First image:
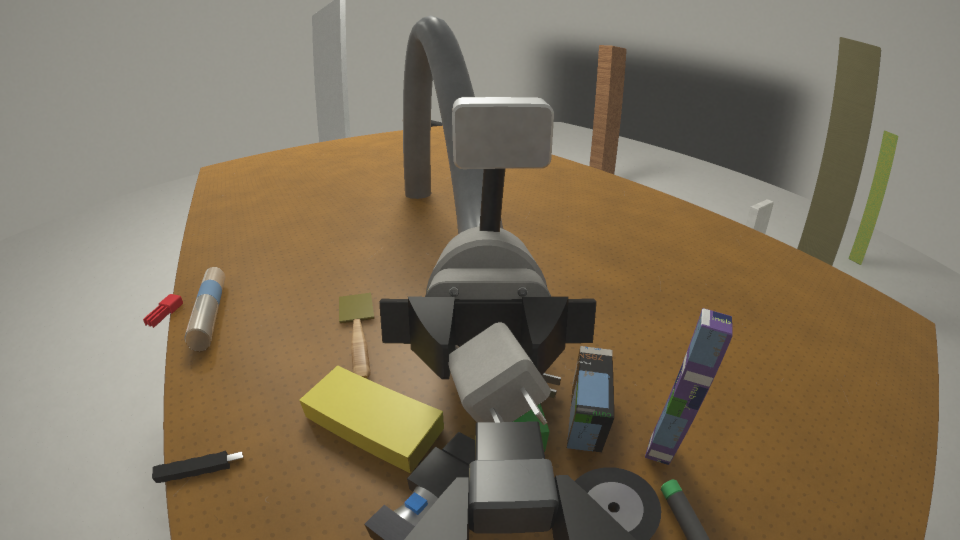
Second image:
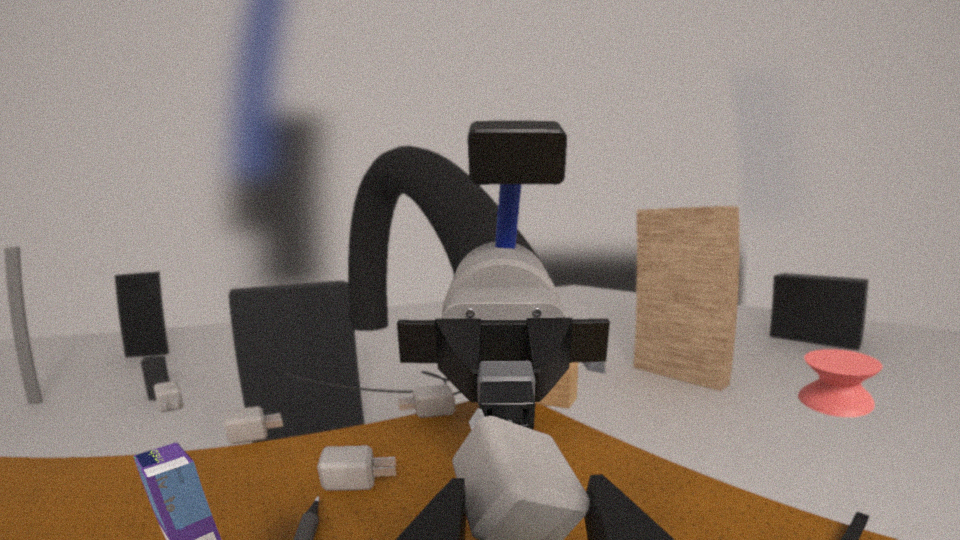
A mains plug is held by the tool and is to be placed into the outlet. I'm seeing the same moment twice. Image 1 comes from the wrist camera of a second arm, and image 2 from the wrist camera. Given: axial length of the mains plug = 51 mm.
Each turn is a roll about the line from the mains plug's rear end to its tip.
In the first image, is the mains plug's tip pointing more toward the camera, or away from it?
Toward
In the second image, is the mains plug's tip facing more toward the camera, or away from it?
Away
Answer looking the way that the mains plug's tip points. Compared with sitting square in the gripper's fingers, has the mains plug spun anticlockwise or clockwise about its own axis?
Clockwise
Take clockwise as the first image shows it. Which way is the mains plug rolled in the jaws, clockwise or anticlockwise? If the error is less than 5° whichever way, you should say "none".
Anticlockwise
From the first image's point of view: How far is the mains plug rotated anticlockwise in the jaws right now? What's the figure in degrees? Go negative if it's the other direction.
+32
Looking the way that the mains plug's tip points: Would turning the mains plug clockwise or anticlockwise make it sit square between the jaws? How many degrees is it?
32° anticlockwise
